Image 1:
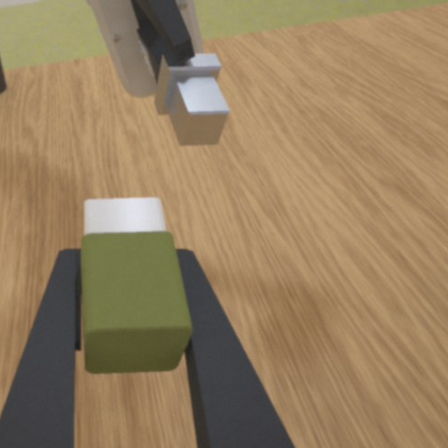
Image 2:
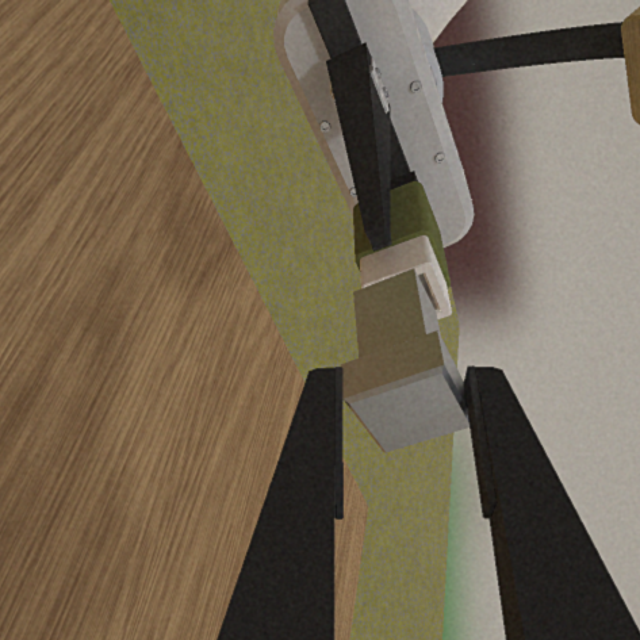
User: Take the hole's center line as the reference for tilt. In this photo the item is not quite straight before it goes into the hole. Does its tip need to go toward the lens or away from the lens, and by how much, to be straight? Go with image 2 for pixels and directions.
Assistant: Away from the lens, 3°
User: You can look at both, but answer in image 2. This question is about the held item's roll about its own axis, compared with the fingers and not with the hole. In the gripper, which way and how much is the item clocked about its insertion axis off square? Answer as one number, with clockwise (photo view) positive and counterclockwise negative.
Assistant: -25°
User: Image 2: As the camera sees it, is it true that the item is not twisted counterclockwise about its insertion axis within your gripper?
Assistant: No
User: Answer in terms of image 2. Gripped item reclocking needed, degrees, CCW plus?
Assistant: -25°
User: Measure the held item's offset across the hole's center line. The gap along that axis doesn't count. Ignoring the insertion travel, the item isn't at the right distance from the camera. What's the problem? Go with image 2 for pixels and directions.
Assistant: It's too close to the camera.
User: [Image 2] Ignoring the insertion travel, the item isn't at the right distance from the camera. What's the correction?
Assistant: Move it farther from the camera.
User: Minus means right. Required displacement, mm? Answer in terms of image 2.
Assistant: -3.3 mm
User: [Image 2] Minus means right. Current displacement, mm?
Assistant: 3.3 mm
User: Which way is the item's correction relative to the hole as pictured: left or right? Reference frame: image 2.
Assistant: Right
